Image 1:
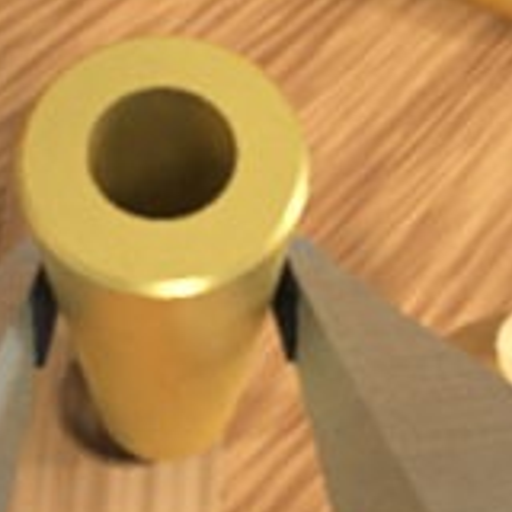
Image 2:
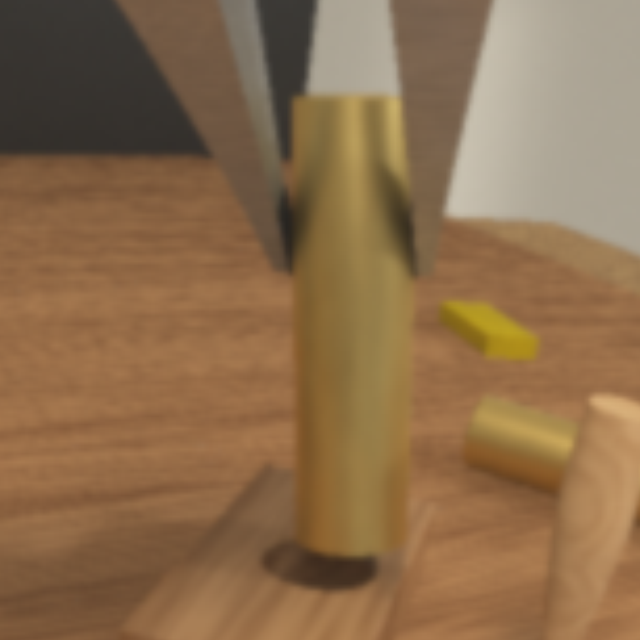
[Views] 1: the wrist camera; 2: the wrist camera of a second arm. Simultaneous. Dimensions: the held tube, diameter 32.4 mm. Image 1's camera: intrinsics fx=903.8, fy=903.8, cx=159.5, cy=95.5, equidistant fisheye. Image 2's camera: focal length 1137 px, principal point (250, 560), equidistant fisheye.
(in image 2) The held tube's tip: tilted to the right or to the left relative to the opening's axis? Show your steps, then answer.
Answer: Tip at (350, 536)
50 mm back along its center line: (352, 363)
If it were straight, that would be at (377, 371)
The difference has a component of 25.4 px to the left
At about 3.69 px/mm, that's 25.4 / 3.69 = 6.9 mm
Its back end leans asin(6.9 / 50) = 8° that way, so its tip points to the right
Answer: Right
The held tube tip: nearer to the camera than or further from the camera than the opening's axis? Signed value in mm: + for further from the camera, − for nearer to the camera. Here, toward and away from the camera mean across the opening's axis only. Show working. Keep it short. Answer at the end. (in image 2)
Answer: Tip at (350, 536), opening at (317, 560)
Gap along the axis ≈ 10.2 mm
Pushed straight in, it lands at (345, 567)
Its miss has a component of 2.9 px nearer to the camera
Scale that way ≈ 1.58 px/mm
Offset = 2.9 / 1.58 = 1.8 mm
Answer: -1.8
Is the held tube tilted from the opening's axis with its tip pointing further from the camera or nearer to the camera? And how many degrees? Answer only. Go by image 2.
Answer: Nearer, 7 degrees
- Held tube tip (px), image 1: (166, 394)
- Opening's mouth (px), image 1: (126, 394)
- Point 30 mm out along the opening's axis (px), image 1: (141, 379)
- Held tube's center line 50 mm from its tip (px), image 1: (165, 336)
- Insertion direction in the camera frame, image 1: [-0.14, 0.43, 0.89]
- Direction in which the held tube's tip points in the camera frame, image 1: [0.01, 0.52, 0.85]
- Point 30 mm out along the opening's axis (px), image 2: (332, 466)
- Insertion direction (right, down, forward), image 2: [-0.11, 0.88, 0.47]
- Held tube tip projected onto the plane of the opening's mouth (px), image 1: (160, 399)
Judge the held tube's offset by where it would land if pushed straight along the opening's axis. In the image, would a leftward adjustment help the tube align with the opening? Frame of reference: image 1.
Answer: Yes
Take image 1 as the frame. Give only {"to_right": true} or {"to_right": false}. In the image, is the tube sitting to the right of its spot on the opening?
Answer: {"to_right": true}
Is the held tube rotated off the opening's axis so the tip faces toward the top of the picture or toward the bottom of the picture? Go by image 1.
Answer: Down
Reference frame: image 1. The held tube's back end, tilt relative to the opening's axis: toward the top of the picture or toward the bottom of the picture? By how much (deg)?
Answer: Up, 6 degrees
